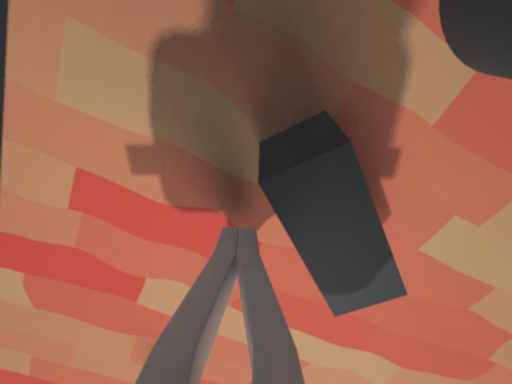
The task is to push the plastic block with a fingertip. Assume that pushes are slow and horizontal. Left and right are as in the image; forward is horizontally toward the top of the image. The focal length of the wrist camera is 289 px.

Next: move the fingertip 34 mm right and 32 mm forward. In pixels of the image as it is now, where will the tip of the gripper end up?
(314, 184)

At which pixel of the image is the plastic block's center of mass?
(330, 215)

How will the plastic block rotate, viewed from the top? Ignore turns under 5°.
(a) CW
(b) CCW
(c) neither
a

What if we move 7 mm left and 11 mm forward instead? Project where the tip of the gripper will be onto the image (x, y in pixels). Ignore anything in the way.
(225, 222)

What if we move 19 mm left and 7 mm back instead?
(203, 249)

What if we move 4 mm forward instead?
(239, 234)
